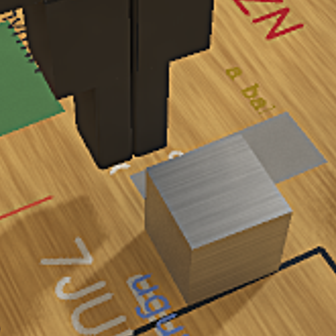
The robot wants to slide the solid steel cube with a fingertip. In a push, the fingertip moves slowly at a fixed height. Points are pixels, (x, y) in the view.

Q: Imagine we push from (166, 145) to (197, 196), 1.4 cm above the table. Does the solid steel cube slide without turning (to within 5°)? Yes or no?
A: Yes

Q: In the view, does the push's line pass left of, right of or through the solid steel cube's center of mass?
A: Through it

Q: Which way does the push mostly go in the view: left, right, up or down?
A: down
